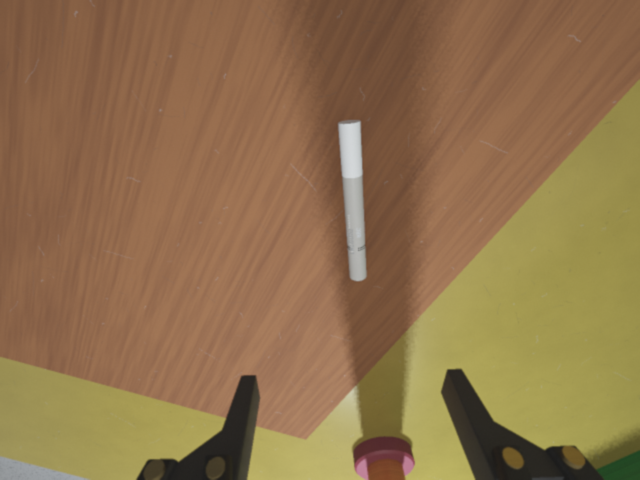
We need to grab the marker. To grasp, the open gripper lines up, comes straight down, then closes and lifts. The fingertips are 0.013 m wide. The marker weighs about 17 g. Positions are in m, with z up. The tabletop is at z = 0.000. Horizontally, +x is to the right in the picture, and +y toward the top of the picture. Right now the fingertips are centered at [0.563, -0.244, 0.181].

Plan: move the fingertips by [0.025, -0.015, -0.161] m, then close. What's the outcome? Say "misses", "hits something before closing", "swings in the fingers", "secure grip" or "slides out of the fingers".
misses

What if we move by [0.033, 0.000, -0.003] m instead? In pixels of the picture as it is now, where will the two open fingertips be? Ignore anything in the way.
[353, 376] and [532, 371]

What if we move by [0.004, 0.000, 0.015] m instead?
[263, 433] and [475, 426]

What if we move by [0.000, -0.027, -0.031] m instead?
[274, 363] and [408, 359]

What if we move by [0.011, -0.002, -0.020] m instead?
[294, 343] and [452, 338]

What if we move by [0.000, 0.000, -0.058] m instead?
[276, 281] and [401, 278]

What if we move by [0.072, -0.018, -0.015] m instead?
[442, 377] and [593, 372]

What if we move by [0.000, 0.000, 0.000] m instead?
[259, 386] and [444, 381]

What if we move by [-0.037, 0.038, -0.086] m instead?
[205, 190] and [327, 187]
